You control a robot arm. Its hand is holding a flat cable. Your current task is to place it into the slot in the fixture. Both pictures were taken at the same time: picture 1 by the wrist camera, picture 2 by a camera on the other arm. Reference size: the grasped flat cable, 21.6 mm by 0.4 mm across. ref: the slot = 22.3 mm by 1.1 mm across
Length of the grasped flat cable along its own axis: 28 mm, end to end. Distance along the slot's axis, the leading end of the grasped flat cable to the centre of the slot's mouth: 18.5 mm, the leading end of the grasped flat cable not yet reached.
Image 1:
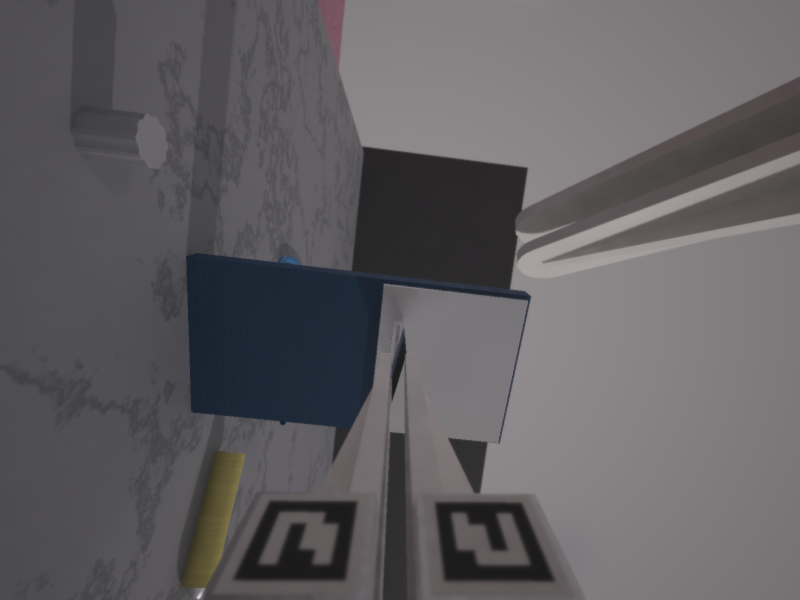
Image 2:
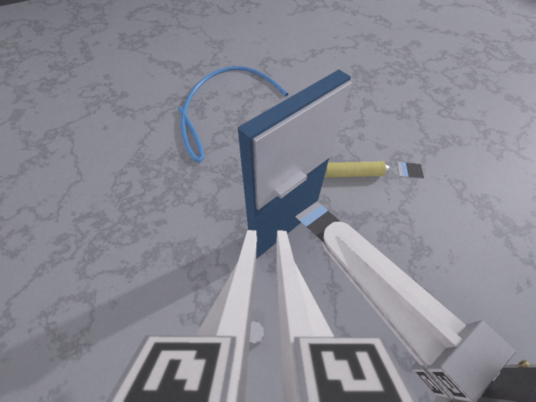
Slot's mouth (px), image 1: (395, 347)
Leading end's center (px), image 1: (397, 350)
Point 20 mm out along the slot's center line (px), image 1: (394, 366)
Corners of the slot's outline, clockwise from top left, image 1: (397, 324), (399, 325), (394, 369), (391, 369)
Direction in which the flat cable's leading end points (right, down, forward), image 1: [-0.03, -0.28, 0.96]
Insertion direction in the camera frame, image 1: [-0.01, -0.27, 0.96]
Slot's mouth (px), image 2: (294, 187)
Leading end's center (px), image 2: (306, 208)
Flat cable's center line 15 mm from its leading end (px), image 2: (323, 223)
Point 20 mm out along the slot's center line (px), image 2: (314, 205)
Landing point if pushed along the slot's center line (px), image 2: (287, 191)
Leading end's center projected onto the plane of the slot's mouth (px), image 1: (397, 335)
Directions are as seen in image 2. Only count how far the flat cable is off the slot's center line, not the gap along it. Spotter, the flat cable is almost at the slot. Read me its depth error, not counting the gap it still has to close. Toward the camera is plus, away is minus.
+3.2 mm
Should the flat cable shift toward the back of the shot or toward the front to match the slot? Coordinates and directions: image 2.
Toward the back
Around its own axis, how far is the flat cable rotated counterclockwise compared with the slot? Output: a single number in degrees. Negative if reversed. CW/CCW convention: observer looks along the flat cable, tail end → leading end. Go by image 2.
-8.9
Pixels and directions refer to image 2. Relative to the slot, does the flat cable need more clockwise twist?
No.
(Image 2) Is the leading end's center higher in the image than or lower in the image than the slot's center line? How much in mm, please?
Lower, 5.5 mm
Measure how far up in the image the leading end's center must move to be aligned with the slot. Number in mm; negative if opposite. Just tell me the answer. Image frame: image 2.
5.5
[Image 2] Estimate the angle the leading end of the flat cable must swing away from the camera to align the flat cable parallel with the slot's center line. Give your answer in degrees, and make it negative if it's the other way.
-1.3
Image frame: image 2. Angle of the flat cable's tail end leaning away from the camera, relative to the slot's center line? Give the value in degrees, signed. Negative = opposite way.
-1.3
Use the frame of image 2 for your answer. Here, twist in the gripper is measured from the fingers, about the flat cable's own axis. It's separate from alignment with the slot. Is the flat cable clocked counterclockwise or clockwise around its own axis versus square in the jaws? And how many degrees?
Clockwise, 14.6°
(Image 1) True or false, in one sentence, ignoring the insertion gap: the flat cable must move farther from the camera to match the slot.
True, it must move farther from the camera.
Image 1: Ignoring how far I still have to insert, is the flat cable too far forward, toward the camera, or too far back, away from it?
It's too far forward.
